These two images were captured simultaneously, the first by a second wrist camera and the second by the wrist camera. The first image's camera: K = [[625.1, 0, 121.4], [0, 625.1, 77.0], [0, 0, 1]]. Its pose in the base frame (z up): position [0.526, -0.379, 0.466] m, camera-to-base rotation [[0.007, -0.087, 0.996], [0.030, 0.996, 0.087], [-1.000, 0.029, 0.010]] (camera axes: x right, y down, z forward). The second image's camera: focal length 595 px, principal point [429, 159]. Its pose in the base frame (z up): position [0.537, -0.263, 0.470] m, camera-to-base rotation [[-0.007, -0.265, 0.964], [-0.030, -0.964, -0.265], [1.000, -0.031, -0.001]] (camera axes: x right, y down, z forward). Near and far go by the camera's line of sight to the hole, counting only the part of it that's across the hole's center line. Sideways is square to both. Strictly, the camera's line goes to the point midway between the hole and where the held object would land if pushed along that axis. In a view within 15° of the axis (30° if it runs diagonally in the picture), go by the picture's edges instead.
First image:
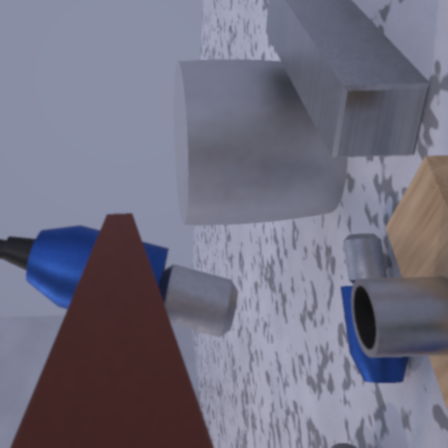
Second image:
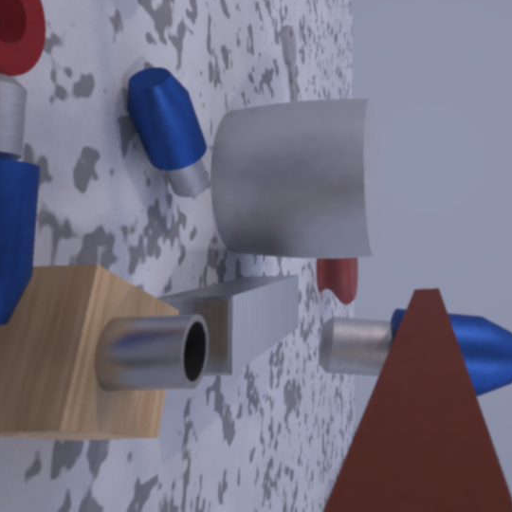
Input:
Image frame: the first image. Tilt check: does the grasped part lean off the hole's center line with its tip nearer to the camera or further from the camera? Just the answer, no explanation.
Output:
Nearer
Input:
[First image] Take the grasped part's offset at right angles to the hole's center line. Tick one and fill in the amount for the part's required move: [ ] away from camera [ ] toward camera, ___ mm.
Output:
Toward camera, 1.8 mm
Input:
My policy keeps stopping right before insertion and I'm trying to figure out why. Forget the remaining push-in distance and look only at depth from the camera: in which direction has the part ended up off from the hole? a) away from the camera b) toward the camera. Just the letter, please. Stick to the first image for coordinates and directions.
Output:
a
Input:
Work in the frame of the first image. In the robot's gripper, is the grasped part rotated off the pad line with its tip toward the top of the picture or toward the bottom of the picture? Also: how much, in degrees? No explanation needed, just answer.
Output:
13 degrees down
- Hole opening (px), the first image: [364, 317]
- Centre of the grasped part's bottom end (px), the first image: [233, 310]
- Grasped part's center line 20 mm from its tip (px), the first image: [128, 281]
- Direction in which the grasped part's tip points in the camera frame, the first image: [0.96, 0.21, -0.16]
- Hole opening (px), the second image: [195, 351]
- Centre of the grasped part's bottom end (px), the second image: [321, 343]
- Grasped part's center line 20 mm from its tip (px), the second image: [423, 351]
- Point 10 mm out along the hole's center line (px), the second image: [249, 349]
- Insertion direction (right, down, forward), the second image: [-1.00, 0.03, 0.00]
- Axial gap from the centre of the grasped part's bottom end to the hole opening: 22.9 mm
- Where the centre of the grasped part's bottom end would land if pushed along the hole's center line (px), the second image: [200, 347]
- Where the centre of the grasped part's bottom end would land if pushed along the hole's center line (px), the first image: [359, 307]
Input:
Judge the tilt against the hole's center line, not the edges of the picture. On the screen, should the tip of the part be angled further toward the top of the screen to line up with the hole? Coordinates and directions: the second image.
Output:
No
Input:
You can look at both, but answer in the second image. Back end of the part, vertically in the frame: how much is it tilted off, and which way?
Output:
6°, down
